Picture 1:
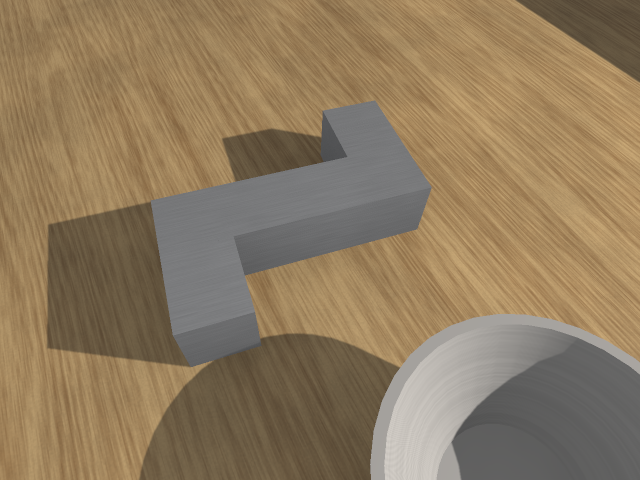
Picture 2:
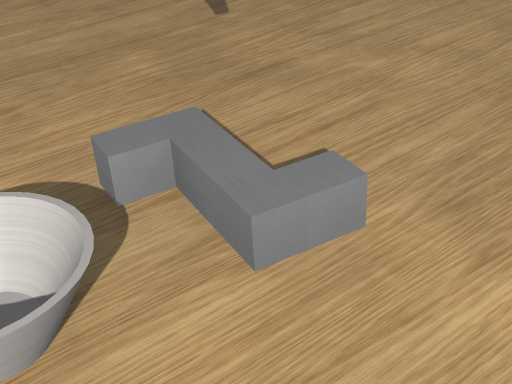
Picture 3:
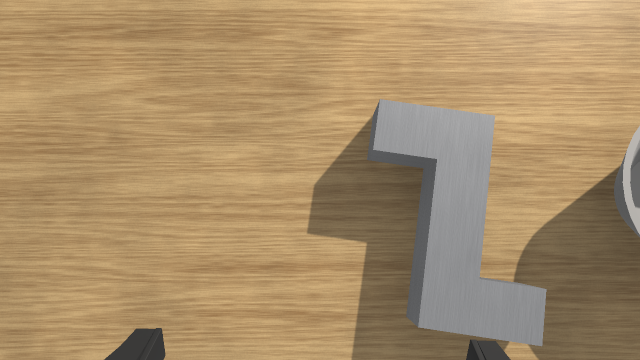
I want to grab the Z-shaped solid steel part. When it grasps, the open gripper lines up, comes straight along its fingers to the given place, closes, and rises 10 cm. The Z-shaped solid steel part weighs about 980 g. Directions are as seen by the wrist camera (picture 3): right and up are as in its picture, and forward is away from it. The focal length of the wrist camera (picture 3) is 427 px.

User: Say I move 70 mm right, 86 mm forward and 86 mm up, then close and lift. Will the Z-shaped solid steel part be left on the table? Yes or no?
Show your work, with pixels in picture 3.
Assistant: Open fingertips: (376, 91) and (551, 97)
Their height above the table: 40 mm
Way in: clear.
Between the pads: nothing. They close 18 mm to the side of it.
Answer: Yes

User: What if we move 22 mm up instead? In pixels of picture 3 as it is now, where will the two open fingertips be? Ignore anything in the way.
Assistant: (164, 262) and (466, 273)

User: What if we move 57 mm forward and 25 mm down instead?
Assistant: (215, 349) and (418, 356)
